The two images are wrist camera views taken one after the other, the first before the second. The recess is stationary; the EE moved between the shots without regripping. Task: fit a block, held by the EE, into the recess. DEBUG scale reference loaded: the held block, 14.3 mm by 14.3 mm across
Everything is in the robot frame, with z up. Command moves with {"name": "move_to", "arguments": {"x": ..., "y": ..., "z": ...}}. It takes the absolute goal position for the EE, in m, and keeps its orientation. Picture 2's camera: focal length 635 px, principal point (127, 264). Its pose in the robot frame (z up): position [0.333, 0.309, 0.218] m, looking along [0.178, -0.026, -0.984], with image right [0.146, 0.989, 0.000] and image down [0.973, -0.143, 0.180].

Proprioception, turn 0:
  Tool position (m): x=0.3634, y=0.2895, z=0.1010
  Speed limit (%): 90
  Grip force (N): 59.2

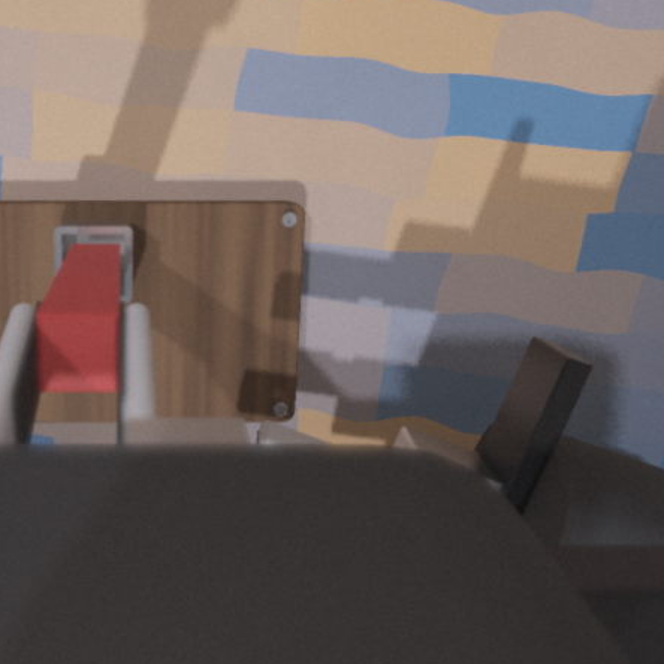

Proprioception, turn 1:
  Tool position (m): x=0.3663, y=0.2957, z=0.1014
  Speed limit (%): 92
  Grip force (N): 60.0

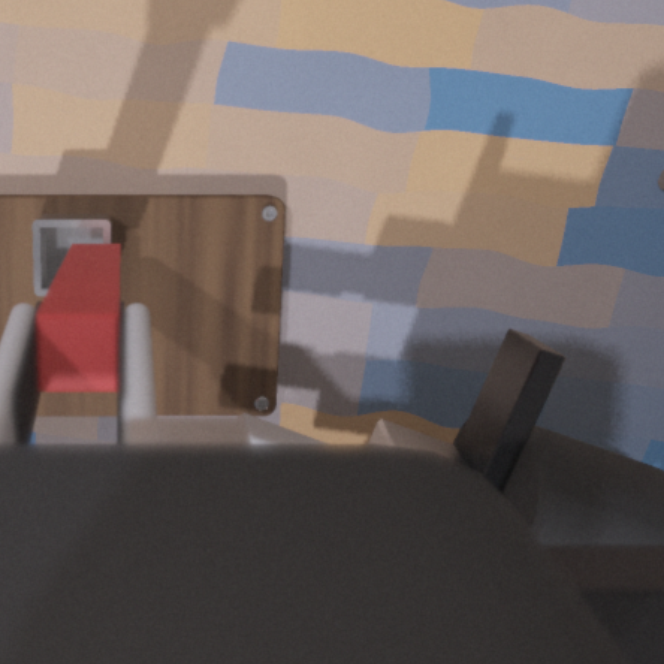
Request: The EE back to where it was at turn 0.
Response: {"name": "move_to", "arguments": {"x": 0.3634, "y": 0.2895, "z": 0.1010}}
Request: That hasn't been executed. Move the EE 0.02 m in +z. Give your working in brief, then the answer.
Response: Now at x=0.3663, y=0.2957, z=0.1014
Move by x=0.0000, y=0.0000, z=0.0200
x: 0.3663 + 0.0000 = 0.3663
y: 0.2957 + 0.0000 = 0.2957
z: 0.1014 + 0.0200 = 0.1214
Final answer: {"name": "move_to", "arguments": {"x": 0.3663, "y": 0.2957, "z": 0.1214}}
